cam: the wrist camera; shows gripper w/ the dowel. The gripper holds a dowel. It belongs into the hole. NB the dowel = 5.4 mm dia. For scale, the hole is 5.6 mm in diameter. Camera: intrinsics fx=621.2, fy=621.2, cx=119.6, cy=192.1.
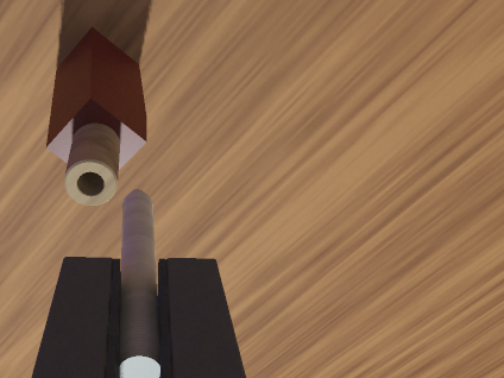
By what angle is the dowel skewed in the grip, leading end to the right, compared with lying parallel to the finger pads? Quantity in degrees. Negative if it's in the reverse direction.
-1
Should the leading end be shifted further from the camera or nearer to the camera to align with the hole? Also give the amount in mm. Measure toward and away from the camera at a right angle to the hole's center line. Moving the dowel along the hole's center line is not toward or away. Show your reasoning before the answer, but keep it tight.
Leading end at (137, 195), hole at (90, 184)
Gap along the axis ≈ 11.9 mm
Pushed straight in, it lands at (137, 163)
Its miss has a component of 24.0 px nearer to the camera
Scale that way ≈ 4.26 px/mm
Offset = 24.0 / 4.26 = 5.6 mm
=> 5.6 mm further
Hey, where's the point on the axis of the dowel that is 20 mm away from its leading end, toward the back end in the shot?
(138, 261)
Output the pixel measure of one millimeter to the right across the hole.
4.9
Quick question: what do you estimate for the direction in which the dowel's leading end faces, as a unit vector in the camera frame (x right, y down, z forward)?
[0.02, -0.52, 0.86]
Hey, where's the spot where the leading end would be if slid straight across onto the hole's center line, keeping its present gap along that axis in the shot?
(86, 216)
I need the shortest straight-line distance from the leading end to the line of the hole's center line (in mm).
10.8
